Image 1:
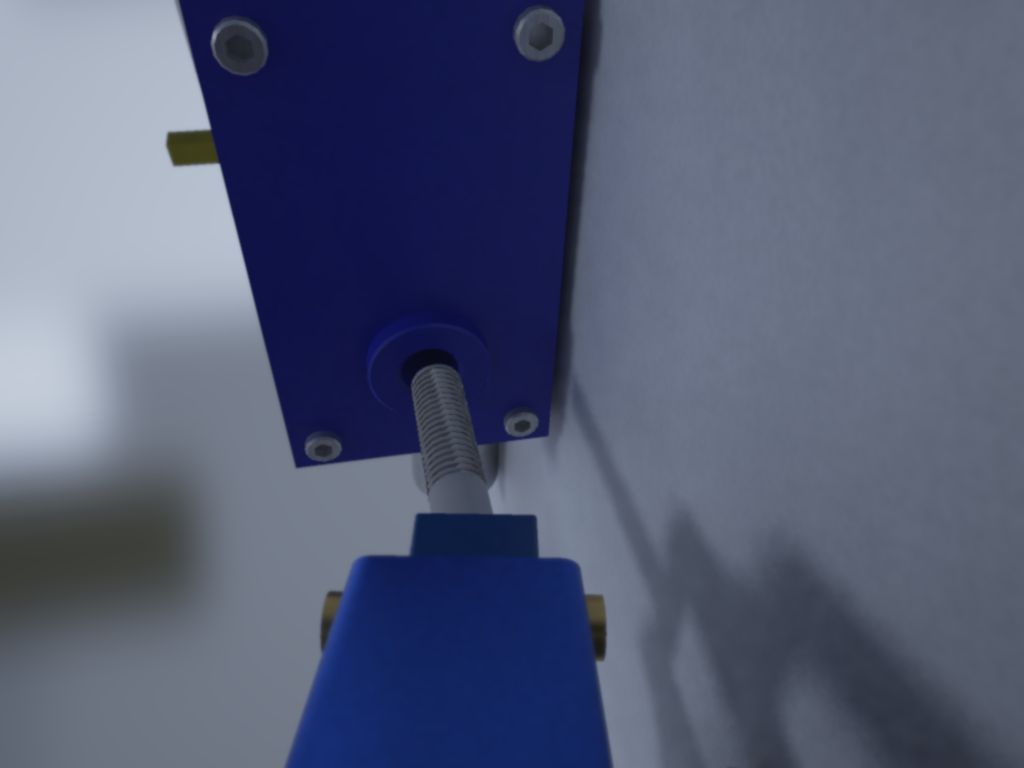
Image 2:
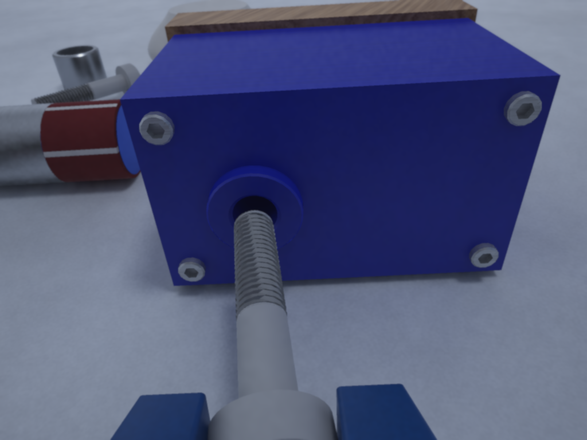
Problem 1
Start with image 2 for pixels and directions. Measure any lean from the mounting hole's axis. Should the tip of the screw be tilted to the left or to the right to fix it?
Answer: The tip should be tilted to the right.
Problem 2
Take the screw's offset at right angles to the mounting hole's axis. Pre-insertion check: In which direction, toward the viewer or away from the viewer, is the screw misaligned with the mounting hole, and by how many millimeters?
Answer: Away from the viewer, 0.7 mm
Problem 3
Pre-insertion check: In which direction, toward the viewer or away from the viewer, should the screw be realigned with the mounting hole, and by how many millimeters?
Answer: Toward the viewer, 0.7 mm
